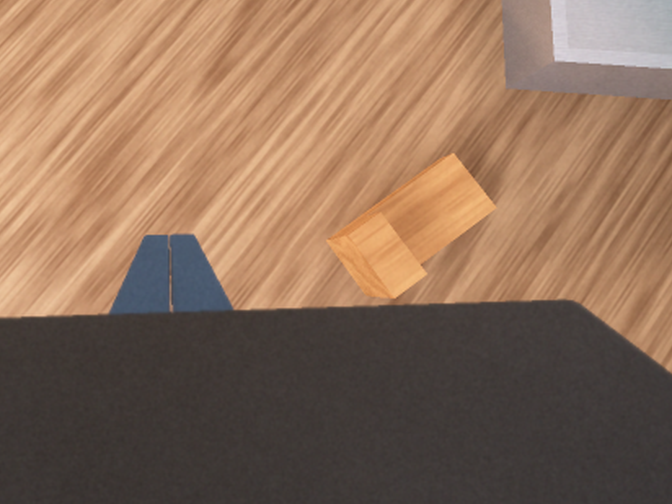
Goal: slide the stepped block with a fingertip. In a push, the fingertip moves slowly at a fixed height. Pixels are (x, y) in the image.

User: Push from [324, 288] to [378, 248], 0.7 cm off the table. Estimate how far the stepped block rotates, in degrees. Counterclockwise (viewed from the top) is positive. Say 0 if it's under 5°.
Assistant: 0
